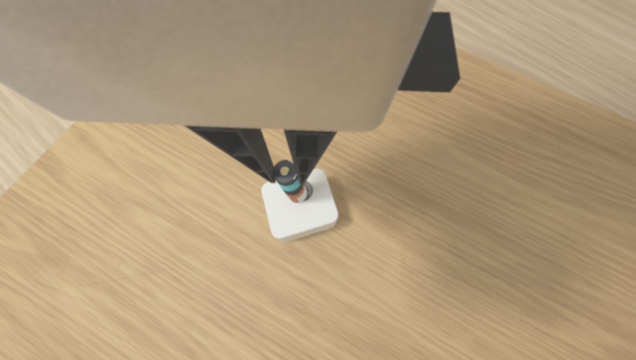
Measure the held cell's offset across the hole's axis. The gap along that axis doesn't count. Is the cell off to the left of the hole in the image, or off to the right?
It's off to the left.
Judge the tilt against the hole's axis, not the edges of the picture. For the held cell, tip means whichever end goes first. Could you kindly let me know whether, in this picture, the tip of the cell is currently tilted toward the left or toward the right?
The tip is tilted toward the right.
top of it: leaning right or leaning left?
left
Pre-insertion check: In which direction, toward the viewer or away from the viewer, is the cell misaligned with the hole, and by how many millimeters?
Toward the viewer, 2.3 mm
